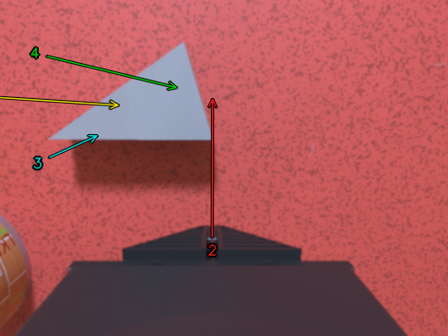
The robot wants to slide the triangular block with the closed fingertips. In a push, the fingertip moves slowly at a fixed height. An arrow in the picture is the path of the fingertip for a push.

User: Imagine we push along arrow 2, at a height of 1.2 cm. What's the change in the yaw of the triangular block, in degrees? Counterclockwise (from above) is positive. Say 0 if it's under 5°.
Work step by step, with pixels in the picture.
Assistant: The push goes from (212, 237) to (212, 99).
In the picture, it goes mostly up.
The center of mass is at (152, 107).
The push's line passes right of the center of mass.
Pushing up, right of the center of mass, turns it counterclockwise.
Answer: 40
